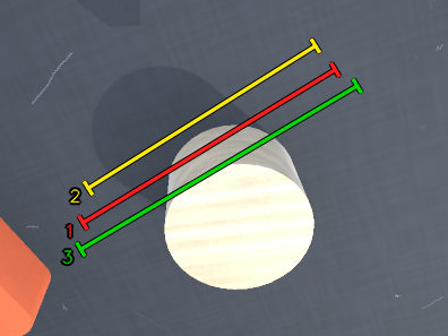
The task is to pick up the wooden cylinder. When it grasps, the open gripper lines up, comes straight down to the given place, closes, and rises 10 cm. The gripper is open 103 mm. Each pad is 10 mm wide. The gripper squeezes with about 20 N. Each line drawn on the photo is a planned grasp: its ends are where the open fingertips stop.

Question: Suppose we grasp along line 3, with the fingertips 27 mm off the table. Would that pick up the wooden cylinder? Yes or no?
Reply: No
